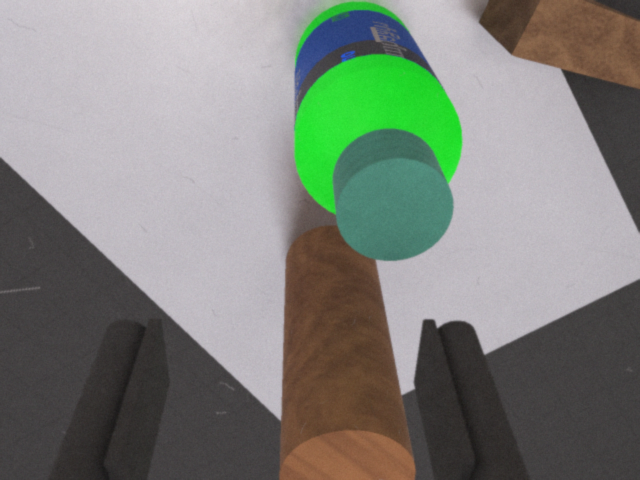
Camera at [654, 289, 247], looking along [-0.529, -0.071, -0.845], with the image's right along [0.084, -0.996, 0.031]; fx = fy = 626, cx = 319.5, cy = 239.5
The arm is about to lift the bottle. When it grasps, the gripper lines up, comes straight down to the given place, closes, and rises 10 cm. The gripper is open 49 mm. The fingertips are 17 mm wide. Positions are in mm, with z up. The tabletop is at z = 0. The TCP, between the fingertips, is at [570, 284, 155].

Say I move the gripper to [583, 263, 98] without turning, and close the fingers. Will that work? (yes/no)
yes
